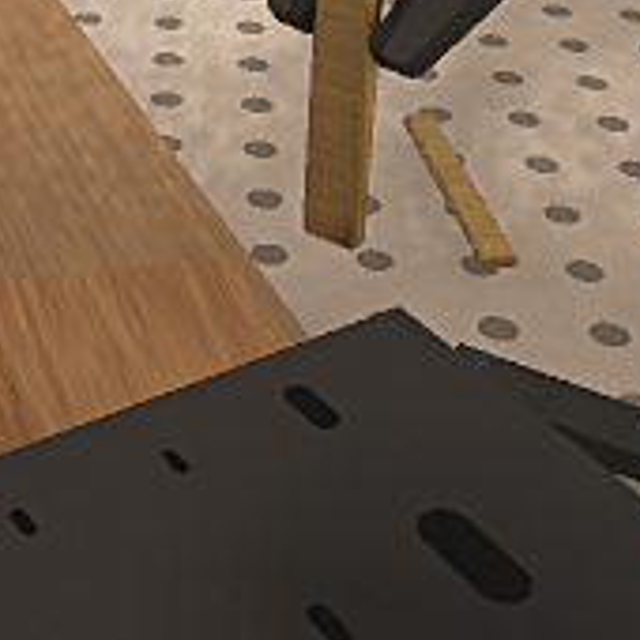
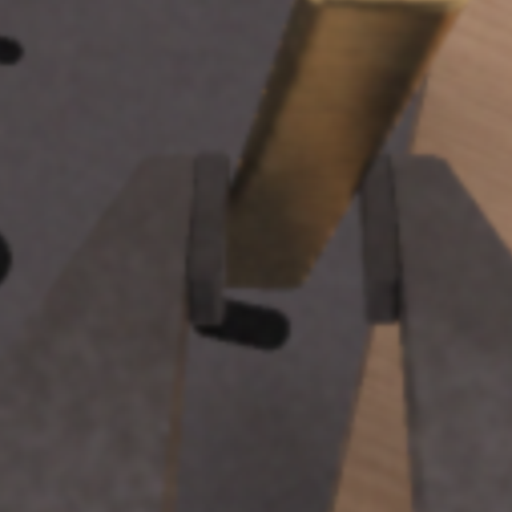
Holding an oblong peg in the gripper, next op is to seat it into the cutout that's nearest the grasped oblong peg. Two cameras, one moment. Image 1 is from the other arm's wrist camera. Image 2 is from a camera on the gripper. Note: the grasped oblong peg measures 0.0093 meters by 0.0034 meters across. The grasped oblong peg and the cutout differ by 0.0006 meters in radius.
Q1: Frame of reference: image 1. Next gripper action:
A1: Tilt the oblong peg's tail end 4° to the right and 6° nearer to the camera, pivoting on its lower end. Roll it 13° clockwise, as seen from its tail end. Move the oblong peg 0.7 mm to the right and 2.6 mm nearer to the camera. Then push it straight in.
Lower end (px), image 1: [332, 238]
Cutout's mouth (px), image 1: [311, 406]
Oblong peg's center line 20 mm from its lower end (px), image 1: [342, 94]
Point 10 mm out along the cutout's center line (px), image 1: [320, 351]
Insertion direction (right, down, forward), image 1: [-0.05, 0.79, 0.61]
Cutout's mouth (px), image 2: [240, 323]
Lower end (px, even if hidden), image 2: [254, 271]
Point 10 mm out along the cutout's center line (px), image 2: [237, 298]
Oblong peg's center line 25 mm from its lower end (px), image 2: [287, 200]
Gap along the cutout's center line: 26.7 mm
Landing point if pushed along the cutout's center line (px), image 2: [259, 340]
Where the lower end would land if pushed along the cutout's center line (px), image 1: [308, 394]
